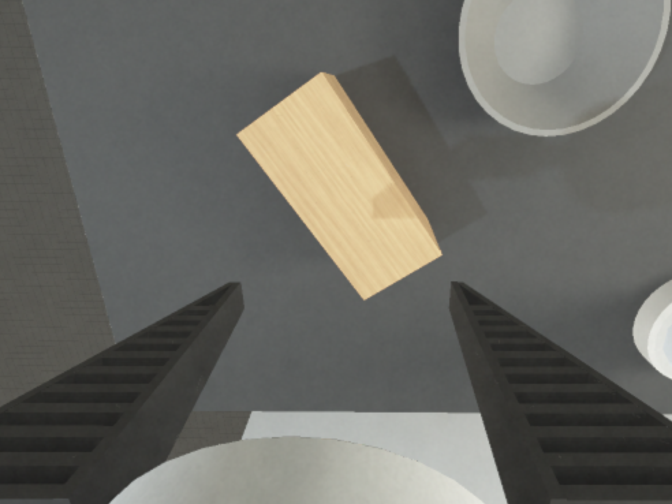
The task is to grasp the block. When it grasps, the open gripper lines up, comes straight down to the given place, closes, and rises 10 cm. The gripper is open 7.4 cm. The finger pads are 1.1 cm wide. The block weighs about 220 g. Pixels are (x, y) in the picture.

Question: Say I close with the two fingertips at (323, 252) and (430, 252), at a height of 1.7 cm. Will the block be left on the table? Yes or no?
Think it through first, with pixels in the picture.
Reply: Way in: clear.
The fingers overlap it by 4.4 cm from their tips.
They meet a corner or a slope.
That's too steep for friction to hold.
Answer: Yes
